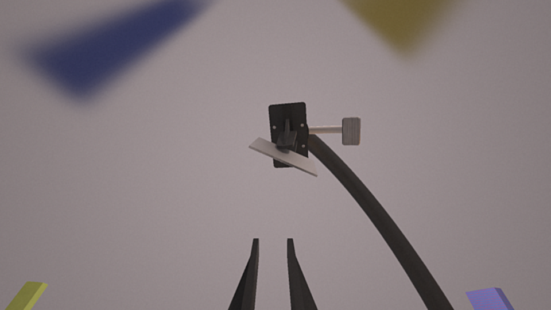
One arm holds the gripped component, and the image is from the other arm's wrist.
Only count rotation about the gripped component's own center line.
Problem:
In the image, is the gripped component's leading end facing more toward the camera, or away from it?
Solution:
toward

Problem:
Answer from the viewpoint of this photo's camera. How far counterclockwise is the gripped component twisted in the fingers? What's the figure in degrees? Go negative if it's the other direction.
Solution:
-27.7

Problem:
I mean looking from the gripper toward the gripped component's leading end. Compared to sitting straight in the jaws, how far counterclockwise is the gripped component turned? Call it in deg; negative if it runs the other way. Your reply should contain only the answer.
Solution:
+27.7

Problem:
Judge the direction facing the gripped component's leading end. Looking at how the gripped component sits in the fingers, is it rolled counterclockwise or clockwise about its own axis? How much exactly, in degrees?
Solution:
27.7° clockwise

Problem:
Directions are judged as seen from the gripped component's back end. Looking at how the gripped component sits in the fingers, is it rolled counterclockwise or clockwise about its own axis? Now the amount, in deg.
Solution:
27.7° counterclockwise
